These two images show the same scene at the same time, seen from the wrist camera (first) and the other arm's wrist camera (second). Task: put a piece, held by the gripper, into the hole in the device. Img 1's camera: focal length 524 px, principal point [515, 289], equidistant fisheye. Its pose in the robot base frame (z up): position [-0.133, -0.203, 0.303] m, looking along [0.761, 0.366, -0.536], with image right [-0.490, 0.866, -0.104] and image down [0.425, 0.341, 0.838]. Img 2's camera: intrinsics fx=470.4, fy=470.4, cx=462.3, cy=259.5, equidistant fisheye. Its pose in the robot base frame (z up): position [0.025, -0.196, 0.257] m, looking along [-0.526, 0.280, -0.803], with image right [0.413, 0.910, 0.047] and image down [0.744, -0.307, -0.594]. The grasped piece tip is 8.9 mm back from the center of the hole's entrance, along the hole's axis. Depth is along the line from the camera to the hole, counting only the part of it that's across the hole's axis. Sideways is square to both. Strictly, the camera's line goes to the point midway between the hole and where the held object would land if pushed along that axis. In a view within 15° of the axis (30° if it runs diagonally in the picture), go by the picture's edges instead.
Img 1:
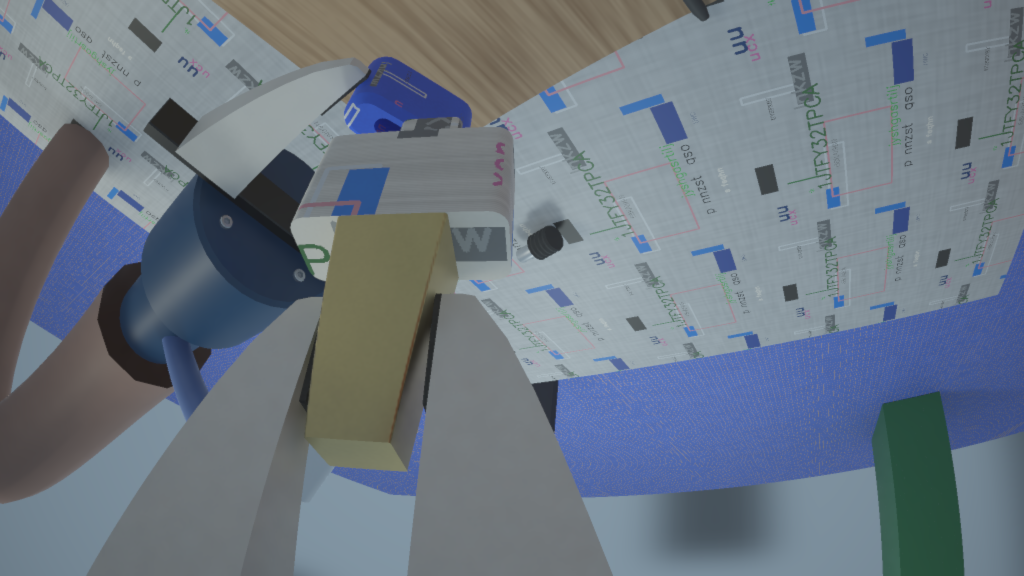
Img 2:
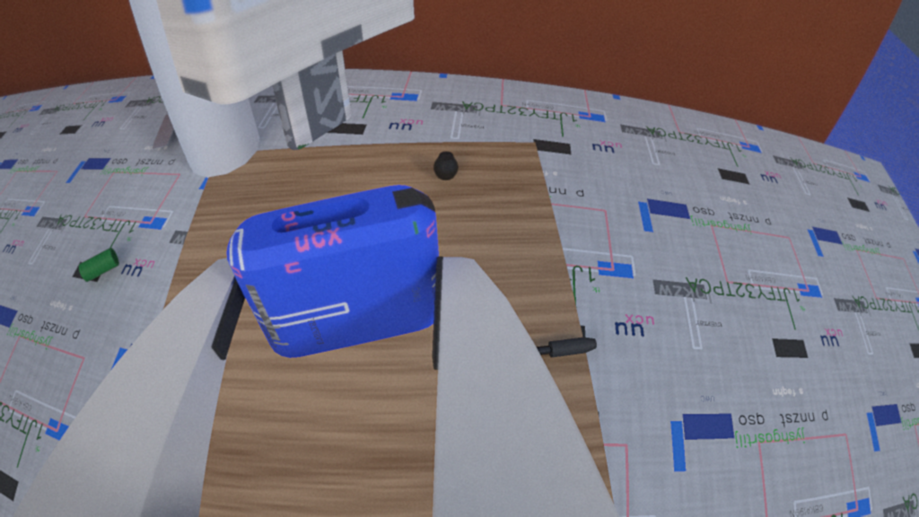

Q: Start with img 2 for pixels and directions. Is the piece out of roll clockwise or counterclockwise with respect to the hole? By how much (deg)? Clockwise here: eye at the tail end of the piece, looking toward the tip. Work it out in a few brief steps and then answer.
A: Across its tip, its midline runs from [292, 149] to [347, 114]
Matched to the hole, that would run from [283, 138] to [358, 123]
So it's rolled about 40° counterclockwise
Final answer: counterclockwise, 40 deg

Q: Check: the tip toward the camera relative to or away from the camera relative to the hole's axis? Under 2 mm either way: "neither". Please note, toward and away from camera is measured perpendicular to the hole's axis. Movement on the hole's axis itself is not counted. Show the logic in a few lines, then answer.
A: Img 2: tip at [320, 130], hole at [320, 215]
Img 1: tip at [432, 123], hole at [402, 137]
Let g be the gap along the axis, d the offset away from img 2's camera, and s the offset to the right in img 2
s ≈ 3.6 mm
In img 2 it looks 15.0 mm out along the axis: 0.82 g + 0.58 d - 0.02 s = 15.0
In img 1 it looks -5.6 mm out along the axis: 0.55 g - 0.82 d + 0.16 s = -5.6
Solving: g = 8.9 mm, d = 13.5 mm
Final answer: away
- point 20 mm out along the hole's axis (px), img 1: [388, 180]
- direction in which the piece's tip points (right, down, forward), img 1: [0.02, -0.76, 0.64]
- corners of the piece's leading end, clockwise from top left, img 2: [286, 147], [341, 112], [353, 116], [297, 151]
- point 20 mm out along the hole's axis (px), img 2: [293, 108]
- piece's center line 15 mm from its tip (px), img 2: [306, 55]
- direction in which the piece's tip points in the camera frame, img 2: [0.01, 0.70, 0.71]
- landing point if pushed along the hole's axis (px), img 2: [329, 171]
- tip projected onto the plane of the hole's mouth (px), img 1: [437, 106]
